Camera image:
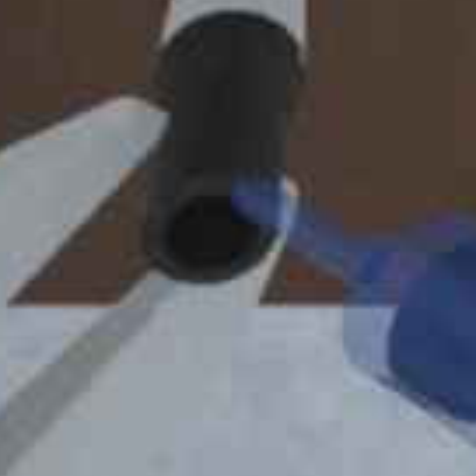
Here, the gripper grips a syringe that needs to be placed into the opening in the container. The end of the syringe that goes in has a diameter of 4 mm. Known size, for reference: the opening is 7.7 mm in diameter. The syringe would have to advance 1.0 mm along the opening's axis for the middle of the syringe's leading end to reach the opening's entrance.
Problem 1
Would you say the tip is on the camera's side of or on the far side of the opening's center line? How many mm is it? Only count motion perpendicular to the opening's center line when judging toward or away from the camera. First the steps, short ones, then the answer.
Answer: Tip at [249, 194], opening at [211, 232]
Gap along the axis ≈ 1.0 mm
Pushed straight in, it lands at [249, 189]
Its miss has a component of 42.4 px towards the camera
Scale that way ≈ 9.94 px/mm
Offset = 42.4 / 9.94 = 4.3 mm
=> camera's side, 4.3 mm
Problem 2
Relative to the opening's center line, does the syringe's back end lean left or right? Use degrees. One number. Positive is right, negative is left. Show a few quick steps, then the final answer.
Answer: Tip at [249, 194]
30 mm back along its center line: [466, 322]
If it were straight, that would be at [233, 393]
The difference has a component of 232.7 px right
At about 14.43 px/mm, that's 232.7 / 14.43 = 16.1 mm
Its back end leans asin(16.1 / 30) = 32° that way, so its tip points left
=> 32
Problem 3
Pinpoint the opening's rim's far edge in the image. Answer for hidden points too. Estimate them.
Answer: [207, 270]
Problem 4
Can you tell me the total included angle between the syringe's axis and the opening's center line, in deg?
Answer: 33°
